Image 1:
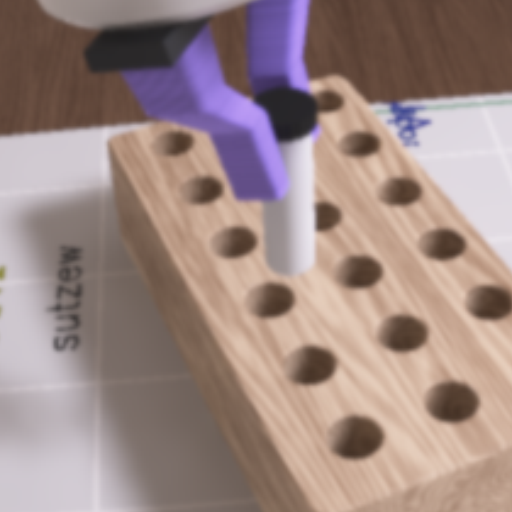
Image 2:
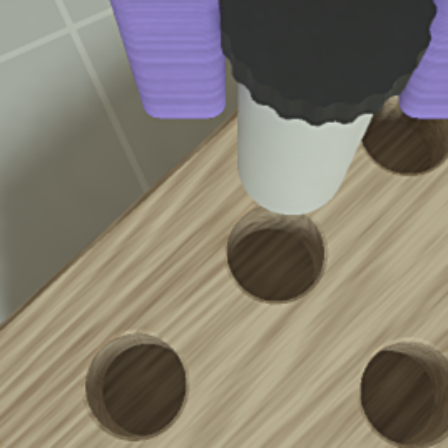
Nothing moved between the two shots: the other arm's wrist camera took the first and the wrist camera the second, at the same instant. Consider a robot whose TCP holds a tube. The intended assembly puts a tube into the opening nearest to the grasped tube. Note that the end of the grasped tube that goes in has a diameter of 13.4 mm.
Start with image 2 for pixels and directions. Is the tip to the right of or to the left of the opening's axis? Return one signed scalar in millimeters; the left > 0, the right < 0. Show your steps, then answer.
Tip at (290, 163), opening at (275, 251)
Gap along the axis ≈ 38.2 mm
Pushed straight in, it lands at (277, 221)
Its miss has a component of 2.3 px to the right
Scale that way ≈ 6.27 px/mm
Offset = 2.3 / 6.27 = 0.4 mm
Answer: -0.4
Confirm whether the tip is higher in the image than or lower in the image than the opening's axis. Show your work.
Tip at (290, 163), opening at (275, 251)
Gap along the axis ≈ 38.2 mm
Pushed straight in, it lands at (277, 221)
Its miss has a component of 29.6 px toward the top of the picture
Scale that way ≈ 6.22 px/mm
Offset = 29.6 / 6.22 = 4.8 mm
Answer: higher
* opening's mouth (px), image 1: (308, 364)
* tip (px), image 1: (289, 261)
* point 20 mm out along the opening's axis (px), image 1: (307, 314)
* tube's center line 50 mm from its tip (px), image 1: (283, 106)
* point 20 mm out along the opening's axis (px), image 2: (281, 228)
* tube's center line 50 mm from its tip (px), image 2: (326, 4)
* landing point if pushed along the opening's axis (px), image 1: (293, 359)
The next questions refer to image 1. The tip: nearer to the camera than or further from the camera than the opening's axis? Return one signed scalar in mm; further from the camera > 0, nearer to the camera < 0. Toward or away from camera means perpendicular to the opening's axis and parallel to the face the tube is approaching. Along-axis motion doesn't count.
+2.0
